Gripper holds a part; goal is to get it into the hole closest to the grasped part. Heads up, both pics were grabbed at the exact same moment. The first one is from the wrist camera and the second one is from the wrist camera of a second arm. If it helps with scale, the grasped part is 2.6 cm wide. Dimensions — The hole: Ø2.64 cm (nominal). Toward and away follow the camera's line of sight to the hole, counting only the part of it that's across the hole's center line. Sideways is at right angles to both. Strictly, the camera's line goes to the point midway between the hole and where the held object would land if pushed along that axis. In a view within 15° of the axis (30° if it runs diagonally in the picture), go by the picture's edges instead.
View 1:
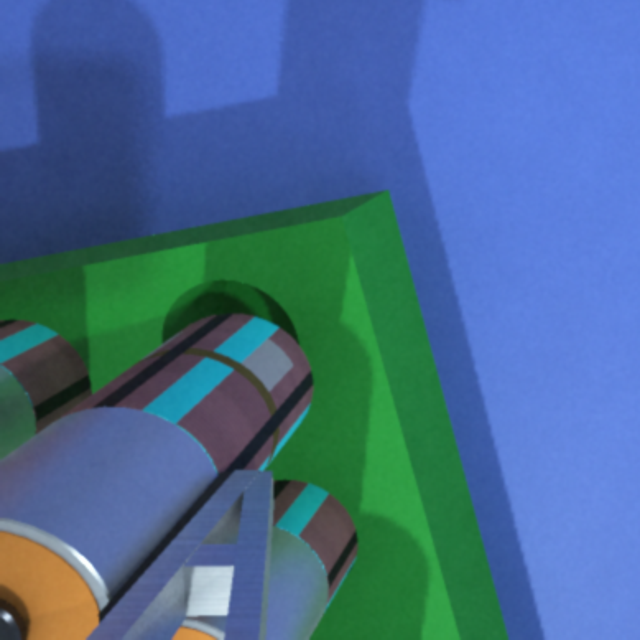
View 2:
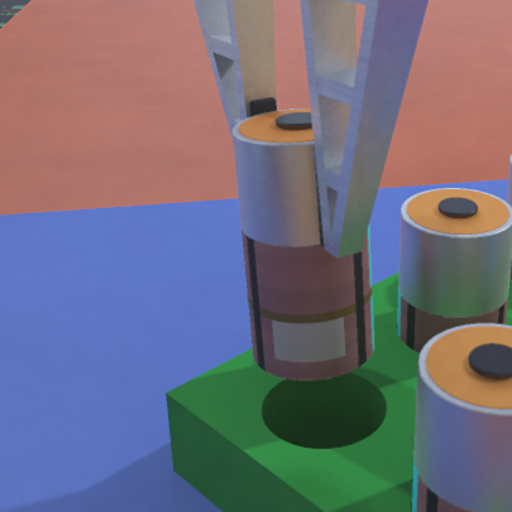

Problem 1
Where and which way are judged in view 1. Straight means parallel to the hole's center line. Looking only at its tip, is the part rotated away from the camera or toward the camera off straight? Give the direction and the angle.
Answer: Away from the camera, 4.1°
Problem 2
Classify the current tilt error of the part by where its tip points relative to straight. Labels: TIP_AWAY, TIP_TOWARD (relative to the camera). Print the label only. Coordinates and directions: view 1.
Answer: TIP_AWAY
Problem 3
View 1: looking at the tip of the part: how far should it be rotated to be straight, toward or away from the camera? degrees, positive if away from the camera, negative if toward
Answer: -4.1°
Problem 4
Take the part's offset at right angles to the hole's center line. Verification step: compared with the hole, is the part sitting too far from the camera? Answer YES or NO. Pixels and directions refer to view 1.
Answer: NO
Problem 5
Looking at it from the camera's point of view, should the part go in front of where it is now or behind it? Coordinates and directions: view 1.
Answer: behind
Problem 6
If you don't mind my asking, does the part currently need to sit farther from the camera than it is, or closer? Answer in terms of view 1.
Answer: farther
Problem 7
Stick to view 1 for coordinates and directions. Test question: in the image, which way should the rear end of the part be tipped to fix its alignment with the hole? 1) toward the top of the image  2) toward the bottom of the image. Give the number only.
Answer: 1
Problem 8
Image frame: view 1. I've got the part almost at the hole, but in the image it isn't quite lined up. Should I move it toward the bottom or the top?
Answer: top
